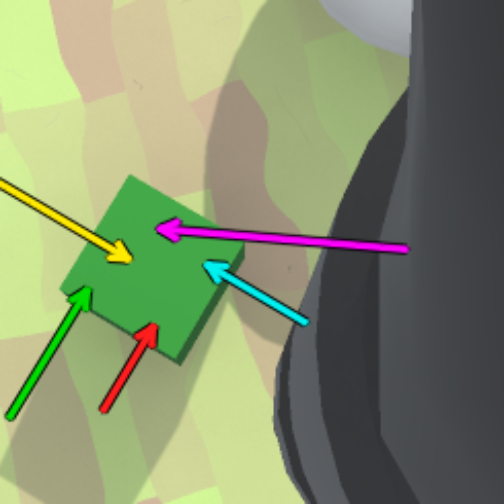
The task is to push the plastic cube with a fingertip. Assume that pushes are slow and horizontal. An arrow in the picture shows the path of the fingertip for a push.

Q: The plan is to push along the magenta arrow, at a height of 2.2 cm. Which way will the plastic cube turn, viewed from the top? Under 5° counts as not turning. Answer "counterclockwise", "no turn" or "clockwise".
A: counterclockwise
